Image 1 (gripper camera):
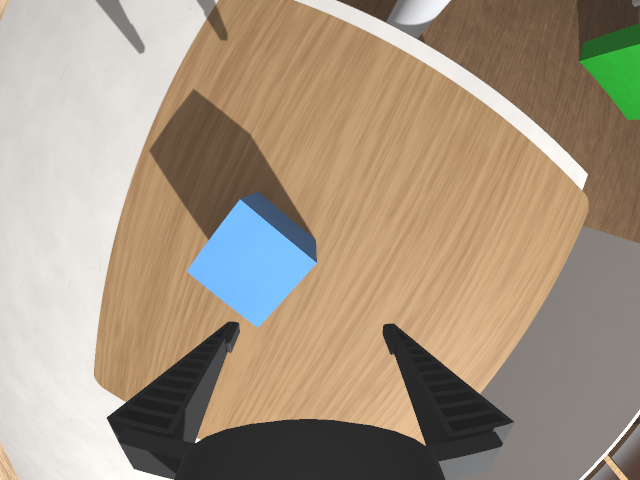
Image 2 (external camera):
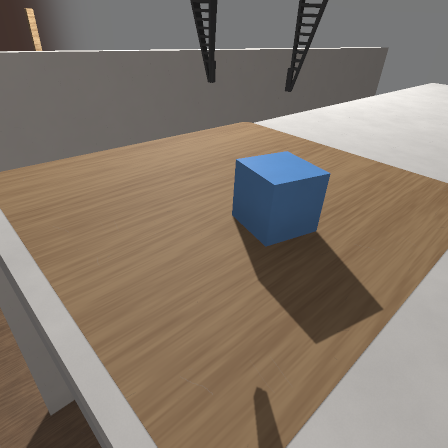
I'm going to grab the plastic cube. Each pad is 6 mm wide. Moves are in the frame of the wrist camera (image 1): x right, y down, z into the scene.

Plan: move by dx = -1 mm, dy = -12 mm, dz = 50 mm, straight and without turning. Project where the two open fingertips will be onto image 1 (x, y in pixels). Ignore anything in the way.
(258, 286) and (365, 287)

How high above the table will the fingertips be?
75 mm

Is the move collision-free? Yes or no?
Yes
